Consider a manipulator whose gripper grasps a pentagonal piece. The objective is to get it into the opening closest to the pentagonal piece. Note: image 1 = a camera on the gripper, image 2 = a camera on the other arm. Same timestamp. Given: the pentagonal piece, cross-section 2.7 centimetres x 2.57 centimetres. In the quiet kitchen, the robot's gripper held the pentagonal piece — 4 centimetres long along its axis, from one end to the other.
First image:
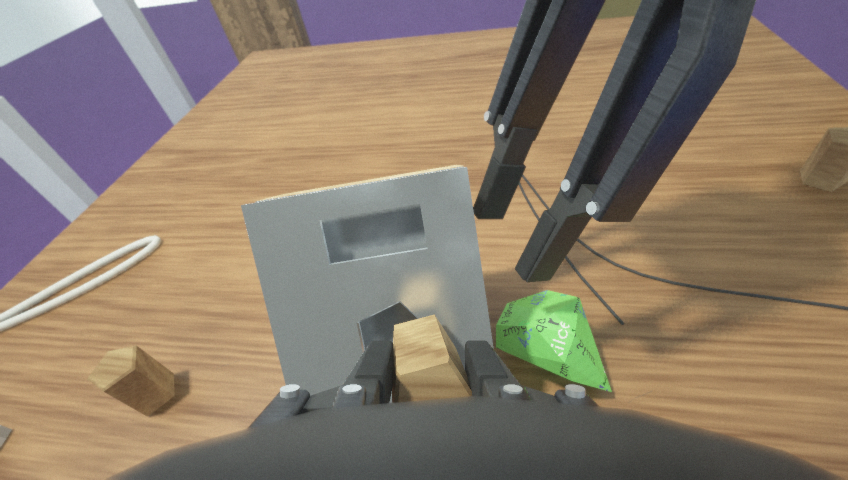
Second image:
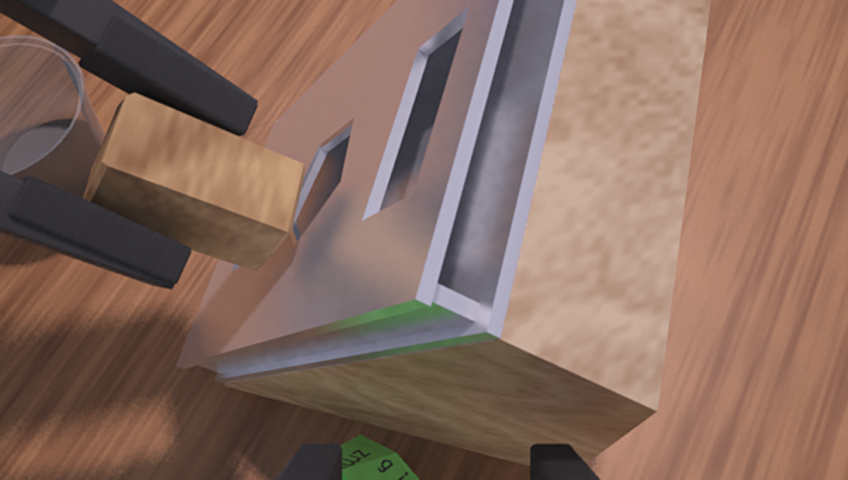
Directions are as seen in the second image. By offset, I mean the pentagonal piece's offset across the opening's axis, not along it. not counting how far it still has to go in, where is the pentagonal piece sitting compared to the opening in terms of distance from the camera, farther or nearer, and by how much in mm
nearer, 3.2 mm
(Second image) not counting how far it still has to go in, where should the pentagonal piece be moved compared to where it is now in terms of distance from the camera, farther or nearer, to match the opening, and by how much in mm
farther, 3.2 mm
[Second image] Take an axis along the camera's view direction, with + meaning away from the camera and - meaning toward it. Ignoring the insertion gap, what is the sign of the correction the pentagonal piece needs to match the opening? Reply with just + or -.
+
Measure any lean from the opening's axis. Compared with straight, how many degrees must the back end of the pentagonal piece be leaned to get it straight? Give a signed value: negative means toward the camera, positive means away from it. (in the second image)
+3.7°
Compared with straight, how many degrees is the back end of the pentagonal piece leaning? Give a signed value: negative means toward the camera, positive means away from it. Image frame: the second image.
-3.7°
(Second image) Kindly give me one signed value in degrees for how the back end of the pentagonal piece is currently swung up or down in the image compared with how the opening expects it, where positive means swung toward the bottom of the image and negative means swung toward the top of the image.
+4.4°
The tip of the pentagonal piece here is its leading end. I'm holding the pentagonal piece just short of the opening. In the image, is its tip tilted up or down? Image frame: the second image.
Up
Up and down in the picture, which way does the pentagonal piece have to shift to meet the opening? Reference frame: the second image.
Up
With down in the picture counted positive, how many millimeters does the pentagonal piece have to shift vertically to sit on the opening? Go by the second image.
-10.8 mm
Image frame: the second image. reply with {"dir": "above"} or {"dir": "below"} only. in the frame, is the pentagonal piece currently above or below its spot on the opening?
{"dir": "below"}
